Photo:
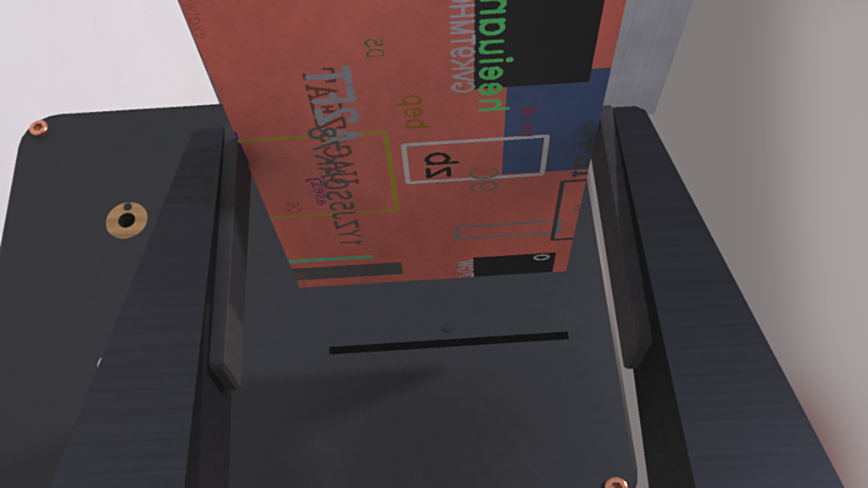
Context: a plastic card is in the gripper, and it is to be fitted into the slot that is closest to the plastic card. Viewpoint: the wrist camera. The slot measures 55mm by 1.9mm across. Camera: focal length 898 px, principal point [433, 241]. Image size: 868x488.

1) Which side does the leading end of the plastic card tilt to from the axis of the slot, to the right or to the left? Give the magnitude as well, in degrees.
right, 1 degree

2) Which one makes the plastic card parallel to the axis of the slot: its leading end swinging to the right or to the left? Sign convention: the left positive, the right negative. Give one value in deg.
1

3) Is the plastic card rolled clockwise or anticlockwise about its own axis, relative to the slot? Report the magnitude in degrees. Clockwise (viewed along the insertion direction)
clockwise, 1 degree

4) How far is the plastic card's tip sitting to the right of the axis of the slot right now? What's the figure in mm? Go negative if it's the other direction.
-3

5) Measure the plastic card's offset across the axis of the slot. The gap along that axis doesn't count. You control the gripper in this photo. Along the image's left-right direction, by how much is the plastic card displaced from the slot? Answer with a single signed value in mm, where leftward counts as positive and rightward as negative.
+3 mm

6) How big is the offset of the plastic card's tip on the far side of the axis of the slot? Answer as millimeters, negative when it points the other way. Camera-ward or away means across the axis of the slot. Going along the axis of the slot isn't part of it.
3

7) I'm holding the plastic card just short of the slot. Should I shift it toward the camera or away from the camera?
I should shift it toward the camera.

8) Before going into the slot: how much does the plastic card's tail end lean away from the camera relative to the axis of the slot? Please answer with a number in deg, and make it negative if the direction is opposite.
0

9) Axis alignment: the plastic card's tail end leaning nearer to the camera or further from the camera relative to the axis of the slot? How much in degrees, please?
0 degrees

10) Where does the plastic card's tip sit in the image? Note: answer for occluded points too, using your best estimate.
[432, 277]

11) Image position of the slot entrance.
[448, 343]

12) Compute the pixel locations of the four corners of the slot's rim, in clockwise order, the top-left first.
[330, 346], [565, 331], [566, 339], [330, 354]

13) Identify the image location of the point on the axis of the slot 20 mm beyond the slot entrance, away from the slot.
[447, 308]

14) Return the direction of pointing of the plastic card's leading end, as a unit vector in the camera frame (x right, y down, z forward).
[0.04, 0.45, 0.89]

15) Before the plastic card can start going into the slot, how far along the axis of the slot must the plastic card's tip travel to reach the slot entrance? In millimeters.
28 mm

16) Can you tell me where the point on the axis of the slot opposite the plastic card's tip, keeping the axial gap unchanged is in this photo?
[447, 292]

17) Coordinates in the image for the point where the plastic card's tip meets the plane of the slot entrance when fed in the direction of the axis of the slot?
[435, 329]
